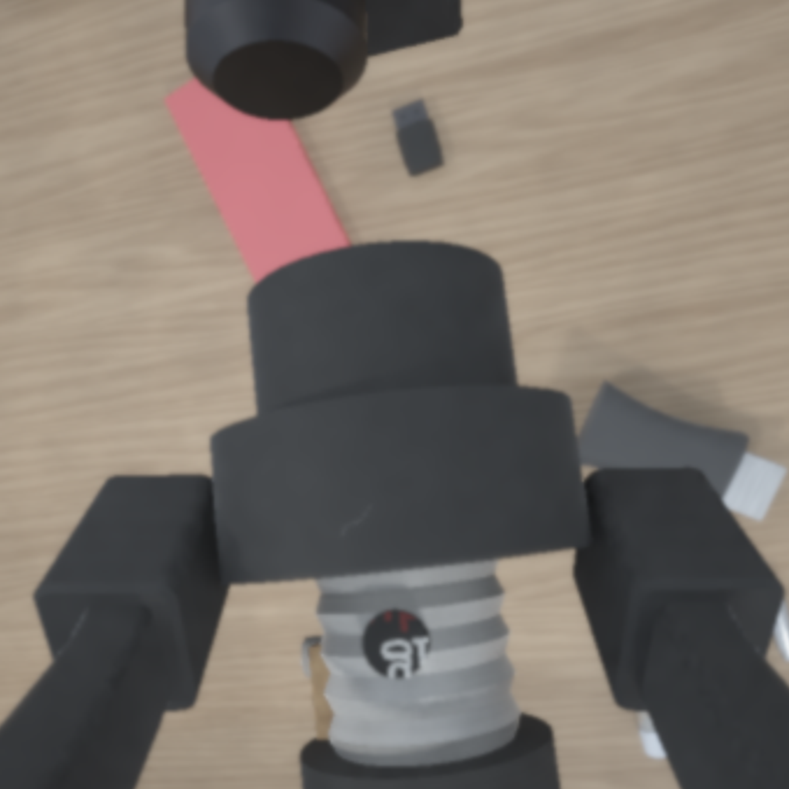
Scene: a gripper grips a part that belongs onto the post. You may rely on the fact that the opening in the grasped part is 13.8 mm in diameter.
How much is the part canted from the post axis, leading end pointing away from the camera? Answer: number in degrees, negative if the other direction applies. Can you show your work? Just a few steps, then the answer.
If it were straight, the part would be seen about 70° from end-on
It's seen about 71° from end-on
Its back end leans 71 - 70 = 1° away from the camera, so its leading end points towards the camera
=> -1
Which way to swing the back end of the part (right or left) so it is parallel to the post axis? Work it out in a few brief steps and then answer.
Leading end at [374, 291]
30 mm back along its center line: [414, 644]
If it were straight, that would be at [394, 646]
The difference has a component of 20.3 px right
At about 12.29 px/mm, that's 20.3 / 12.29 = 1.7 mm
Its back end leans asin(1.7 / 30) = 3° that way, so its leading end points left
=> Left
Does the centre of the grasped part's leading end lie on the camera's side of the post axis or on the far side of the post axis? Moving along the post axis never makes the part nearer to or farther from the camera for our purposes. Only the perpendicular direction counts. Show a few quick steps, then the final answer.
Leading end at [374, 291], post at [278, 83]
Gap along the axis ≈ 11.2 mm
Pushed straight on, it lands at [367, 170]
Its miss has a component of 88.6 px away from the camera
Scale that way ≈ 6.98 px/mm
Offset = 88.6 / 6.98 = 12.7 mm
=> Far side
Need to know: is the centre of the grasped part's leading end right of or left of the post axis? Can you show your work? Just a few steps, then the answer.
Leading end at [374, 291], post at [278, 83]
Gap along the axis ≈ 11.2 mm
Pushed straight on, it lands at [367, 170]
Its miss has a component of 83.5 px right
Scale that way ≈ 12.46 px/mm
Offset = 83.5 / 12.46 = 6.7 mm
=> Right
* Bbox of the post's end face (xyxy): [212, 40, 343, 121]
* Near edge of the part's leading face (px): [379, 239]
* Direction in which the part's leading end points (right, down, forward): [-0.11, -0.99, 0.13]
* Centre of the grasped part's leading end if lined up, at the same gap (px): [284, 231]
